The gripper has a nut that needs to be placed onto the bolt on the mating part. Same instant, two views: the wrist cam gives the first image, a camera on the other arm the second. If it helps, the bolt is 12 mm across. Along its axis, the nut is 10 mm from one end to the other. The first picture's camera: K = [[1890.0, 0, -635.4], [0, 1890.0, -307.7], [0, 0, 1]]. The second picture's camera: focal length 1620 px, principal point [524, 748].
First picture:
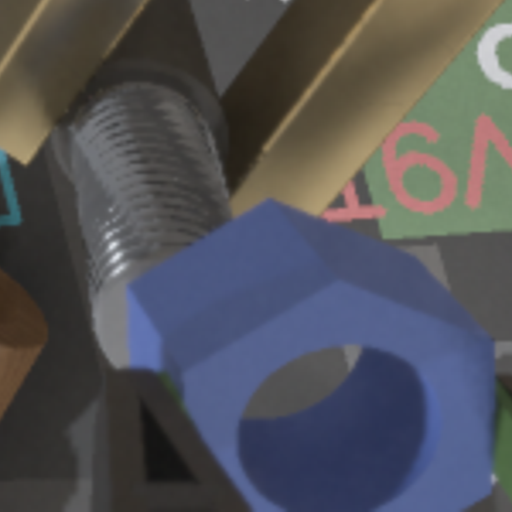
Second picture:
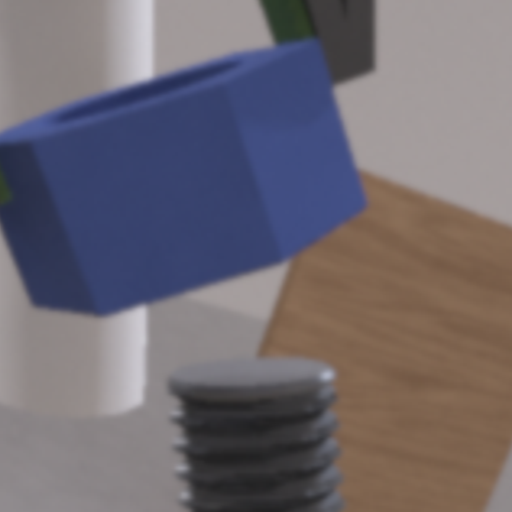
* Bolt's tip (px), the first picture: [178, 329]
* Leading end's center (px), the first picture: [269, 338]
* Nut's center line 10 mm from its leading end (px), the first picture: [337, 431]
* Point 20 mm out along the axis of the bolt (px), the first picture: [212, 498]
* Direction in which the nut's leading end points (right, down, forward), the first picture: [0.03, -0.26, 0.97]
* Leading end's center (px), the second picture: [201, 259]
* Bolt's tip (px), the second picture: [251, 370]
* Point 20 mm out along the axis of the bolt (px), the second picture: [224, 54]
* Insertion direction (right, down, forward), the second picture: [0.02, 0.92, 0.39]
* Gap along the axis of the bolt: 8 mm
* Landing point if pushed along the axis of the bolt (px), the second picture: [213, 389]
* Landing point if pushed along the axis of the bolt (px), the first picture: [251, 277]

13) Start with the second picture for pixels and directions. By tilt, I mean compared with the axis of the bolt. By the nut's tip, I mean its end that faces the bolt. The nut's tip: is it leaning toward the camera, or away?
away

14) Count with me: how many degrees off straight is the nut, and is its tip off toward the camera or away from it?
4 degrees, away from the camera.

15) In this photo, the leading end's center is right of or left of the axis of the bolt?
Left

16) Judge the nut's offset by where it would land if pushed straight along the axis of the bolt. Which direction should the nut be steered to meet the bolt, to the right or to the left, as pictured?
It should be steered to the right.

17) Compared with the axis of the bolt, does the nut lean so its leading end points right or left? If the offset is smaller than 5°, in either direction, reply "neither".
Right

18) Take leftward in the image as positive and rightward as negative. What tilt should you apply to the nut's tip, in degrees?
15°

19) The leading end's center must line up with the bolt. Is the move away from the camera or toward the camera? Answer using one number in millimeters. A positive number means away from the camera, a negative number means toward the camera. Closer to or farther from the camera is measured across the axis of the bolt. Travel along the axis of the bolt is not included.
+6

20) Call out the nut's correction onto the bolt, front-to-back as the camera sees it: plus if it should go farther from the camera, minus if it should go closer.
+6 mm

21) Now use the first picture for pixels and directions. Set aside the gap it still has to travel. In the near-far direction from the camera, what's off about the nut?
It's too near the camera.

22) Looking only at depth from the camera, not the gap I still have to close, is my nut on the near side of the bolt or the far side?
It's on the near side.

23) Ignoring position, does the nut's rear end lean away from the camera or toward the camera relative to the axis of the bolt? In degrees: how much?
6° away

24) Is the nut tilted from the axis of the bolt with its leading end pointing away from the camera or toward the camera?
Toward
